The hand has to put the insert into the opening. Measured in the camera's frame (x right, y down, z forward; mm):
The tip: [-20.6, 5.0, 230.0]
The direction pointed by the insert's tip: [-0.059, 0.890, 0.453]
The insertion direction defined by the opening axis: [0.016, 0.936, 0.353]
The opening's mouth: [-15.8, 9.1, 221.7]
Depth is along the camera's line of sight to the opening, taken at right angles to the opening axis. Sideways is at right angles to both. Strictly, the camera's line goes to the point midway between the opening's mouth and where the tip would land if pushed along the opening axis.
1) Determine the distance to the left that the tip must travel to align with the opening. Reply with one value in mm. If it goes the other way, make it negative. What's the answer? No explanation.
-3.9

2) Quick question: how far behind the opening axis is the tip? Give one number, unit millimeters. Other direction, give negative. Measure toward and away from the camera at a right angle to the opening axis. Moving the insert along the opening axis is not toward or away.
9.6

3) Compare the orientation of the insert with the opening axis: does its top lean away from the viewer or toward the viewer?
toward

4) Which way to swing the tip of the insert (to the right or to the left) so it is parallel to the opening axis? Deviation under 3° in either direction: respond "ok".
right
